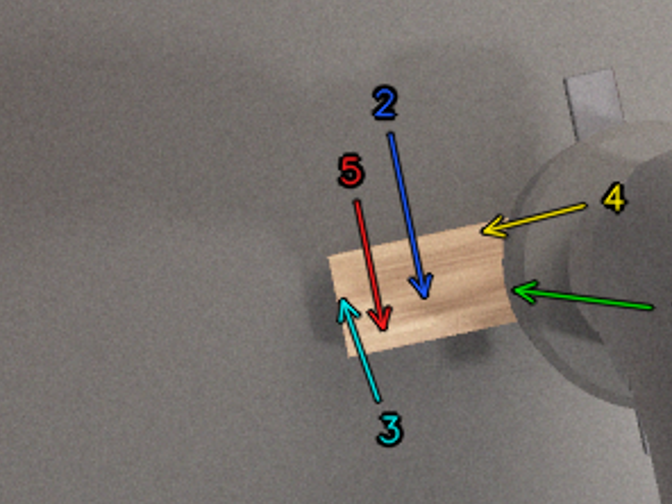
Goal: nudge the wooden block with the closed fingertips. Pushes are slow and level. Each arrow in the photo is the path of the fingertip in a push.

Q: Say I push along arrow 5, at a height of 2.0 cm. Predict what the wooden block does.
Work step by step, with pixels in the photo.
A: The push goes from (356, 202) to (383, 328).
In the photo, it goes mostly down.
The center of mass is at (442, 282).
The push's line passes left of the center of mass.
Pushing down, left of the center of mass, turns it counterclockwise.
Answer: It slides, and turns counterclockwise by about 40° (seen from above).
